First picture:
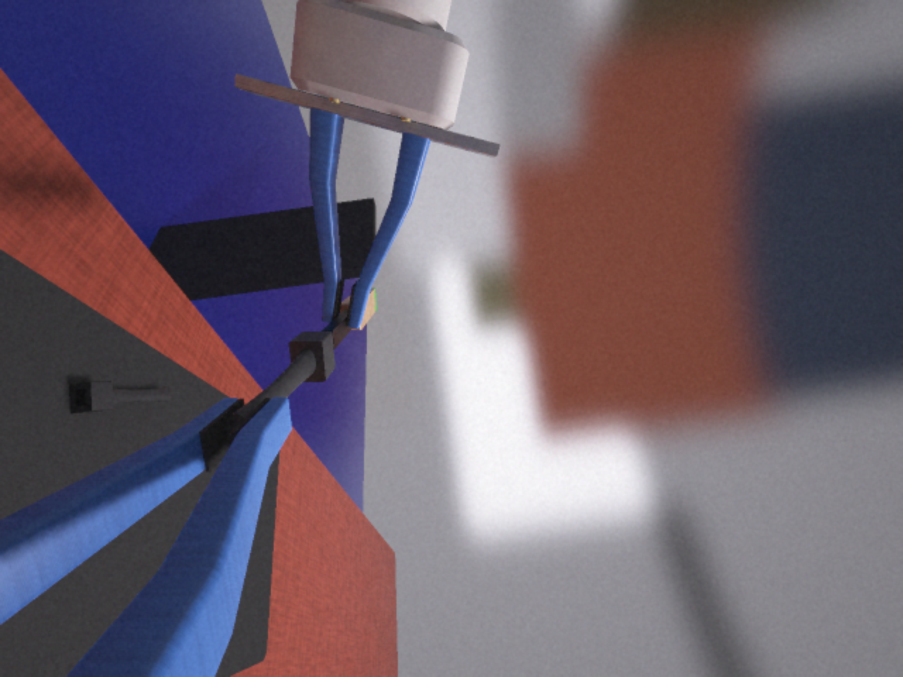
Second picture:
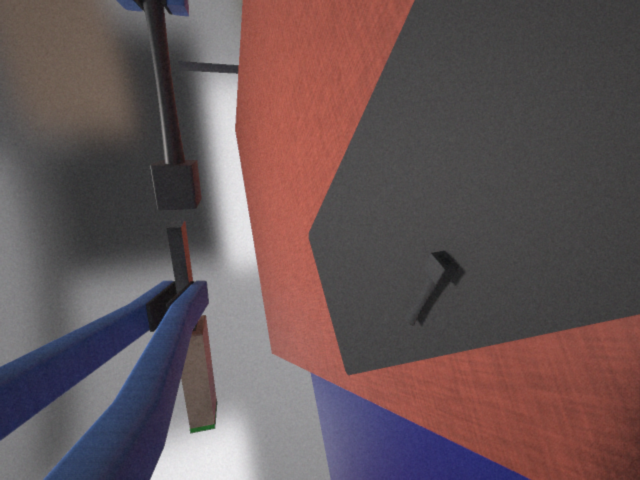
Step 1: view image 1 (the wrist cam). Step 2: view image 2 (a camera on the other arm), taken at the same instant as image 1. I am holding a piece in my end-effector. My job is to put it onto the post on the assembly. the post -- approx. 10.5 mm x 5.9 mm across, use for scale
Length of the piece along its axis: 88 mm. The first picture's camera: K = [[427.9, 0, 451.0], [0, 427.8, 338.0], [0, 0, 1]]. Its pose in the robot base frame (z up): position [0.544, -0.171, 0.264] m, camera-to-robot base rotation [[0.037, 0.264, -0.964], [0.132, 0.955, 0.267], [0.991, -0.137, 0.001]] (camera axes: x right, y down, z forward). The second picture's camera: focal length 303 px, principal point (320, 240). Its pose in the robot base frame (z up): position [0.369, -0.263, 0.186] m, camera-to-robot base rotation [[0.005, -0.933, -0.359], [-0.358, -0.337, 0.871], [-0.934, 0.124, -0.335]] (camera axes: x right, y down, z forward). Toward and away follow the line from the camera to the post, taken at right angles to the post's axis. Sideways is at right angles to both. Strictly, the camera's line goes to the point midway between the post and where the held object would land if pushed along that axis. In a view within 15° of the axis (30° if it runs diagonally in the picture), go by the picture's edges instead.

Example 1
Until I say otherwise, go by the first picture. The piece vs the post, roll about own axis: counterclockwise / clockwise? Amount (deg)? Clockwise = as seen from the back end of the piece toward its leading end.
0 degrees

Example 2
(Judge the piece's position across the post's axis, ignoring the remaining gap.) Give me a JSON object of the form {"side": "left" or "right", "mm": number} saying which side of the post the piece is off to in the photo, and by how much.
{"side": "left", "mm": 3}

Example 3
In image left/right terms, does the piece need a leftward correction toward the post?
No

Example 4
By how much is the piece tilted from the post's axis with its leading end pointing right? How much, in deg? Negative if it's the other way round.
0

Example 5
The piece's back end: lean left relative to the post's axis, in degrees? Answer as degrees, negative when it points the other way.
0

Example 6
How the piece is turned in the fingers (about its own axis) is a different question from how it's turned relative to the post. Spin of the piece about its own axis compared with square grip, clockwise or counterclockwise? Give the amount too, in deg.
0 degrees

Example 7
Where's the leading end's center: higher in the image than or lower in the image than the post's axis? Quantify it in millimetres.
3 mm lower

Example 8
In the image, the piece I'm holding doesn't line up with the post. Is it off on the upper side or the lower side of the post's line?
lower
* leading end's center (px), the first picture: (318, 350)
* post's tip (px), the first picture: (327, 340)
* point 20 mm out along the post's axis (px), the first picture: (316, 351)
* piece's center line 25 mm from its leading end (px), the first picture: (302, 366)
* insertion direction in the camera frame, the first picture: [-0.01, -0.27, 0.96]
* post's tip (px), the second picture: (176, 223)
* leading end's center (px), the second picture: (181, 204)
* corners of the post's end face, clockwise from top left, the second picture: (171, 220), (185, 220), (181, 227), (166, 227)
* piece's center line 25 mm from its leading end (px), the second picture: (173, 146)
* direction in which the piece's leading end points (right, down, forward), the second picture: [-0.03, 0.94, 0.35]
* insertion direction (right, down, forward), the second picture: [-0.03, 0.94, 0.35]
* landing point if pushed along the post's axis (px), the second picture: (183, 221)
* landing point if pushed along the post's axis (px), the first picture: (323, 345)
